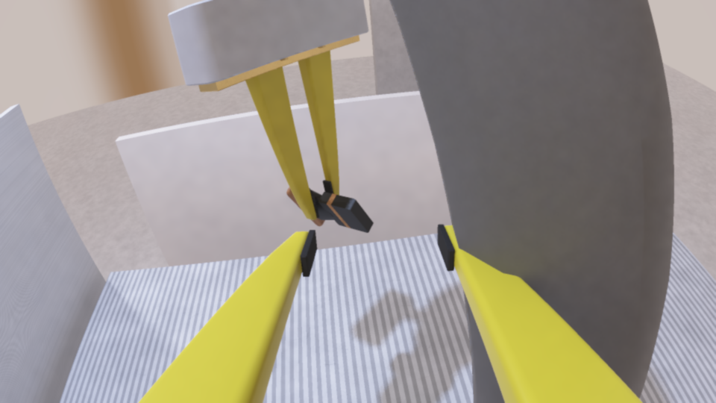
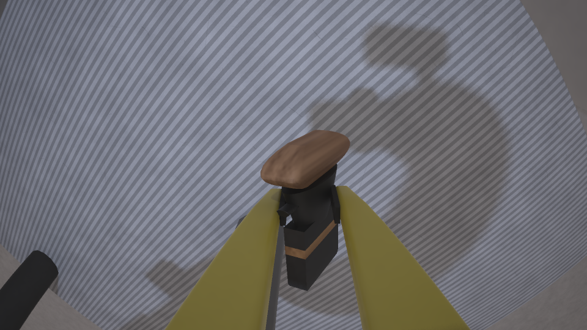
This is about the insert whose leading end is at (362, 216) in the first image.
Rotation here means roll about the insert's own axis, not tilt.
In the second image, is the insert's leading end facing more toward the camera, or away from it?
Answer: Away
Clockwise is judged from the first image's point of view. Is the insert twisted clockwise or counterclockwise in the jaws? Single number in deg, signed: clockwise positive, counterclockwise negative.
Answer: -28
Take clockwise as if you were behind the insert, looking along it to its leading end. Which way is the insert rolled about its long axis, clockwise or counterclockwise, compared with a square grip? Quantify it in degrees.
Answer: Clockwise, 28°
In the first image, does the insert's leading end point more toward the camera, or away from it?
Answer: Toward
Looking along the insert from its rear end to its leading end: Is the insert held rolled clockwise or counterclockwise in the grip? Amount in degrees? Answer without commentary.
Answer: Clockwise, 28°
